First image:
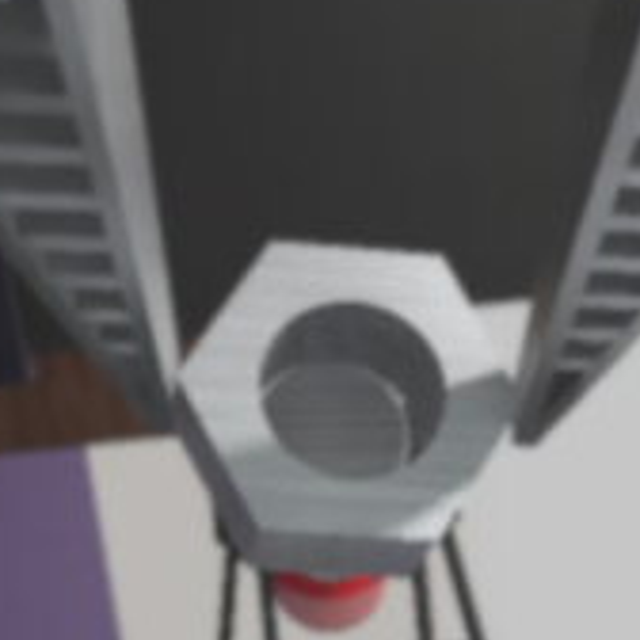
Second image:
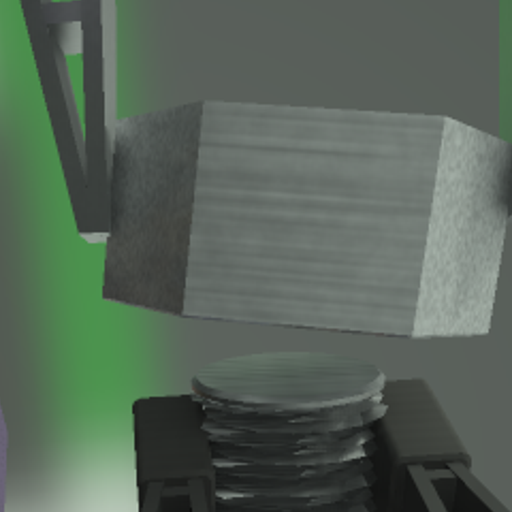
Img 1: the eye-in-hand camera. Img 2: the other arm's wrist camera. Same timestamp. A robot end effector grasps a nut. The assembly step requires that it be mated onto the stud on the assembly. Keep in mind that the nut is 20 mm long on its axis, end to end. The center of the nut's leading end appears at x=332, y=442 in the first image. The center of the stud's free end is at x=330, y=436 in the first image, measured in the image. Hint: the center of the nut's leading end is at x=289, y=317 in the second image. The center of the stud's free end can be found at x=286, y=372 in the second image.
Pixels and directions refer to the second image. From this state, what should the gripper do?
Tilt the nut's rear end 7° left and 8° closer to the camera, pivoting on its leading end. Shift the nut 2.4 mm farther from the camera. Then guide it straight on.
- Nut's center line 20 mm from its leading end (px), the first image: x=352, y=389
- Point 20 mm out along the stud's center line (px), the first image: x=331, y=404
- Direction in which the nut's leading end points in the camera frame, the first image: [-0.14, 0.24, 0.96]
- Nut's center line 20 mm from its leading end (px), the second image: x=312, y=136
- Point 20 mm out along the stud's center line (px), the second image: x=286, y=201
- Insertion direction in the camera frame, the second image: [0.06, 0.94, 0.33]
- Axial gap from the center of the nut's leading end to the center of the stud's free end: 7.2 mm
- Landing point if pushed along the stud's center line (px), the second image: x=289, y=377
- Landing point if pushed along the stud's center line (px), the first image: x=332, y=452
